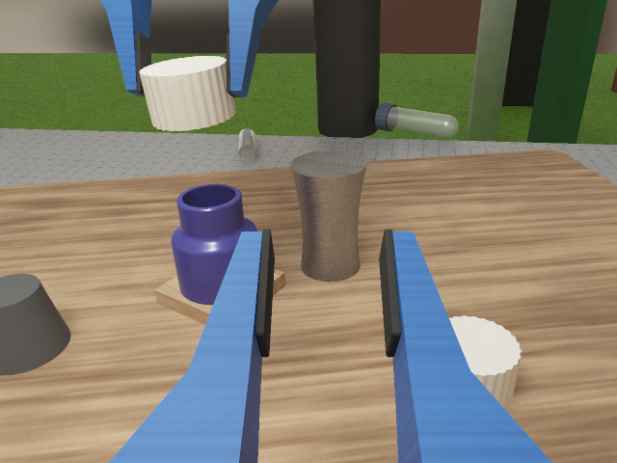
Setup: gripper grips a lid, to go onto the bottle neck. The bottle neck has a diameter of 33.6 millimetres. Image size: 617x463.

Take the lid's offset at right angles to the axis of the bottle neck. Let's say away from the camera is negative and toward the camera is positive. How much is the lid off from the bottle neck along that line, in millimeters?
+7 mm

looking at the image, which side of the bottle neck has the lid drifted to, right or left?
left

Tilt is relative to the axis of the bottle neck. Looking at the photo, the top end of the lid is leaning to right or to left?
left
